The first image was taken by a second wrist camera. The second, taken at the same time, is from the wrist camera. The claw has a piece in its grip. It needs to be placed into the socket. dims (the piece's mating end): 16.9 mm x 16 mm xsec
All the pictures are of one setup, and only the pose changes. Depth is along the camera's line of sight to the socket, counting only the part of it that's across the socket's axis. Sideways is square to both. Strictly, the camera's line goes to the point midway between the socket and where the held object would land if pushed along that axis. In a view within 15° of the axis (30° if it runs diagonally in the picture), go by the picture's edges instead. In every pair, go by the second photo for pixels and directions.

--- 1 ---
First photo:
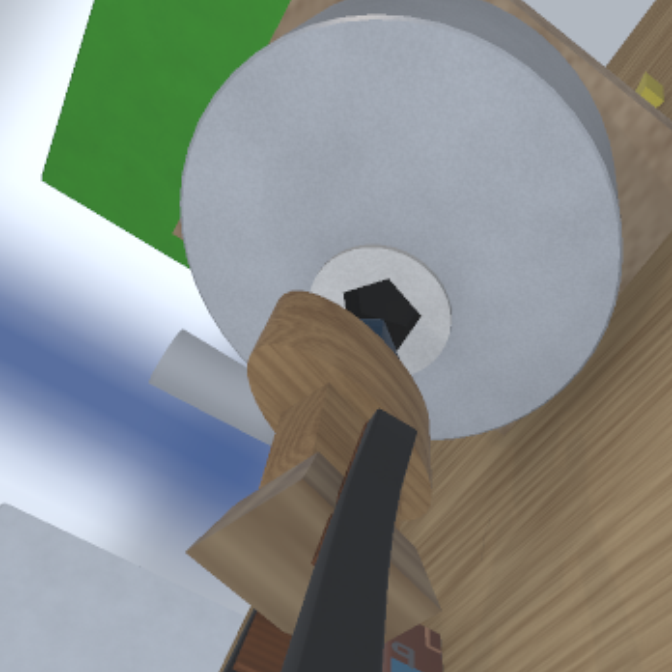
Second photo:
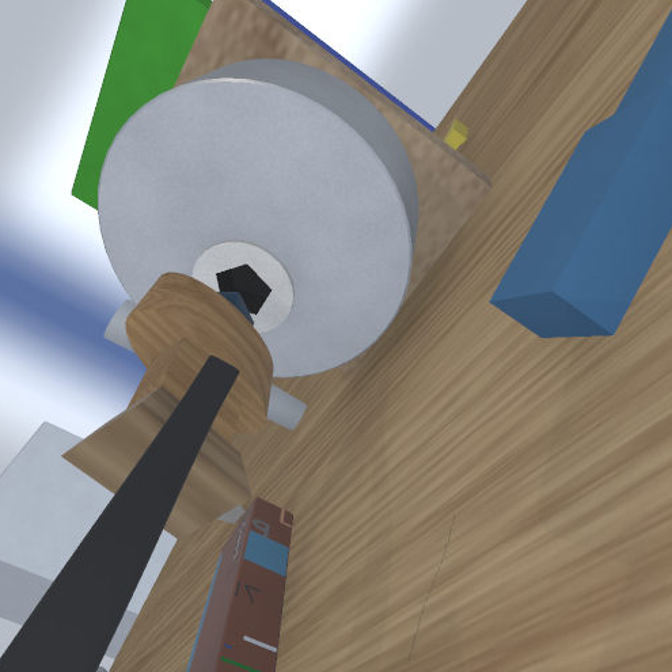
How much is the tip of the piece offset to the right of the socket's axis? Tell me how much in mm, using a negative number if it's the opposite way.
-1

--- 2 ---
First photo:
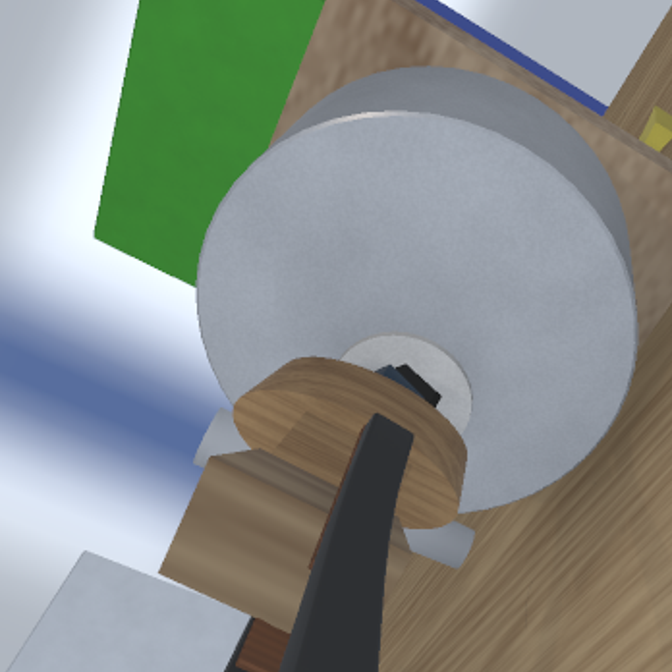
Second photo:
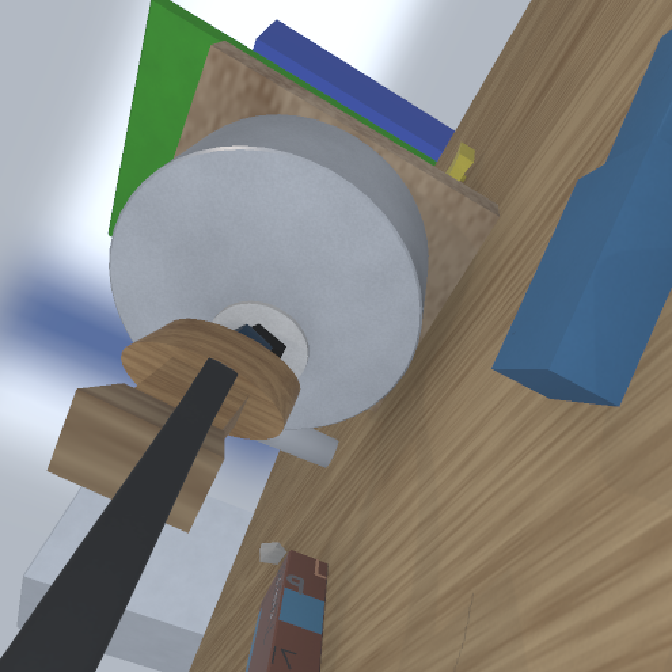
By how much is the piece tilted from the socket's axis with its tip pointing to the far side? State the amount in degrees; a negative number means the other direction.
9
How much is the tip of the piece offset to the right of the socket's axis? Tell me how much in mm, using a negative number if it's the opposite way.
-3

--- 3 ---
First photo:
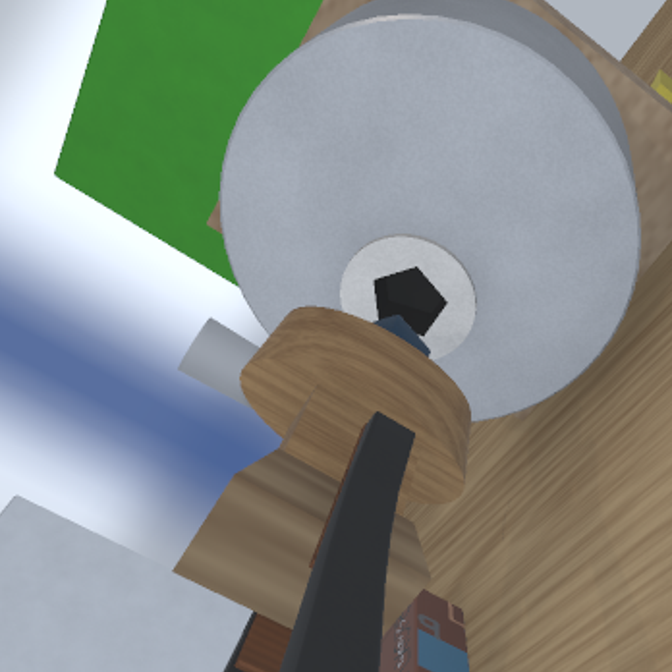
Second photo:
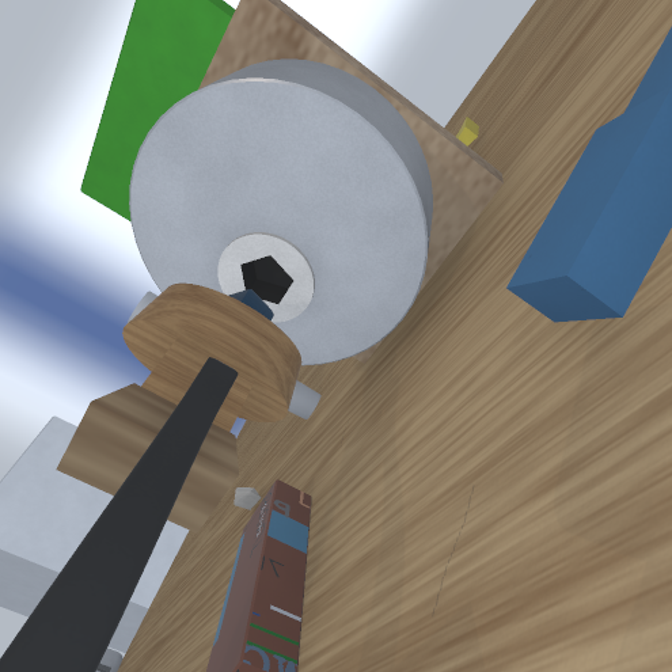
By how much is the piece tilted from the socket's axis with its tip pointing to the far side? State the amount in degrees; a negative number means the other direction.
0
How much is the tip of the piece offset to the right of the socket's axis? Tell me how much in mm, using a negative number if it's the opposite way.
0

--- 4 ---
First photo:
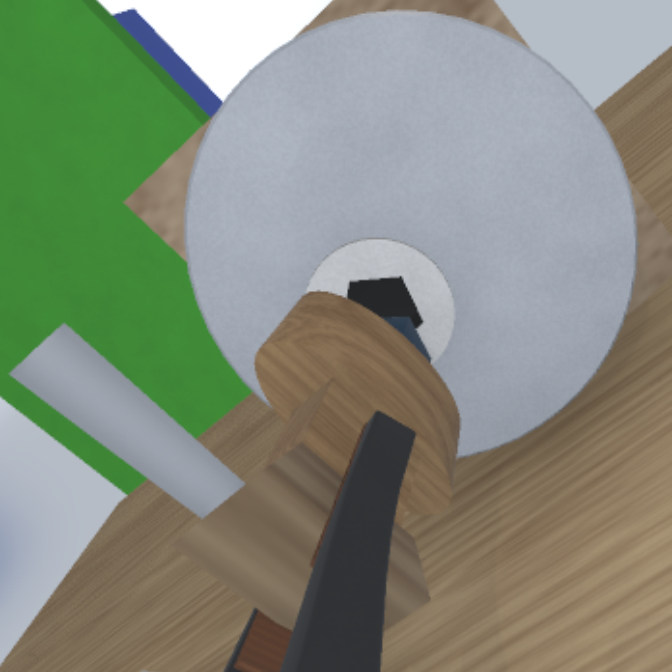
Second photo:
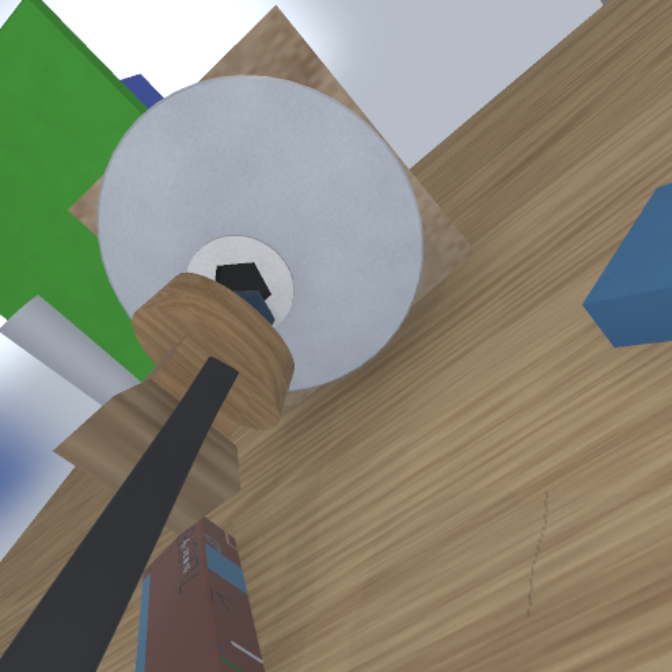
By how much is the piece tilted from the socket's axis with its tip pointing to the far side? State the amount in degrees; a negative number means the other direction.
-13
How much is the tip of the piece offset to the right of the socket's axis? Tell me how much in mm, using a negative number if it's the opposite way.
5
